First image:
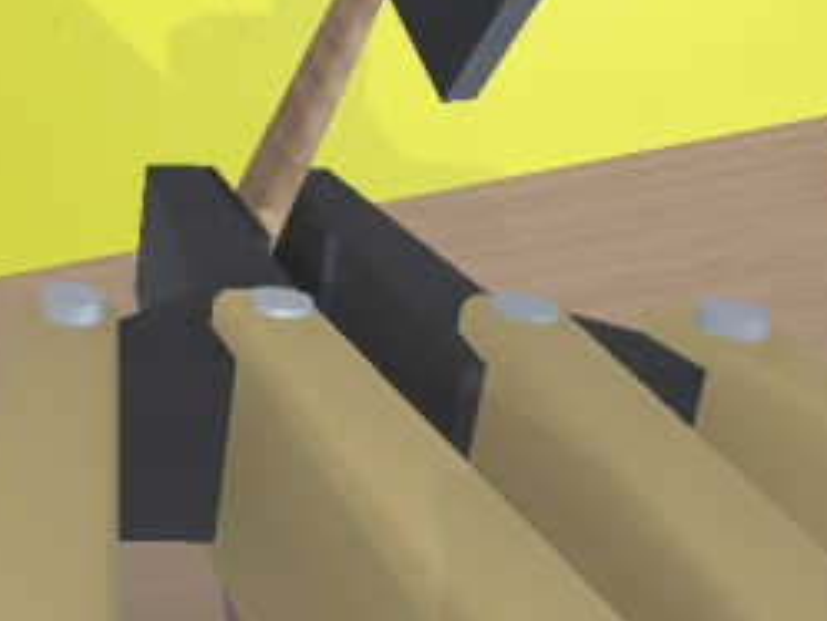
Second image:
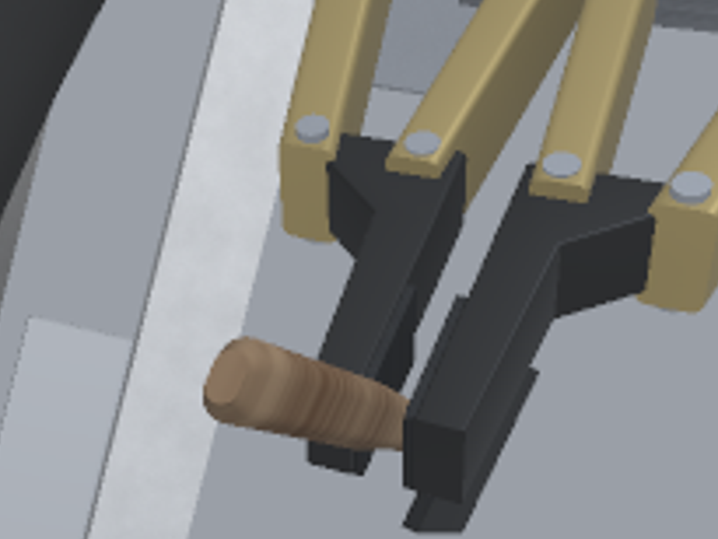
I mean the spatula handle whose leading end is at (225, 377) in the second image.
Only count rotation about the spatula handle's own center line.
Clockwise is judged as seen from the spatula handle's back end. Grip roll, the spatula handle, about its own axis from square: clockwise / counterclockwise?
Counterclockwise
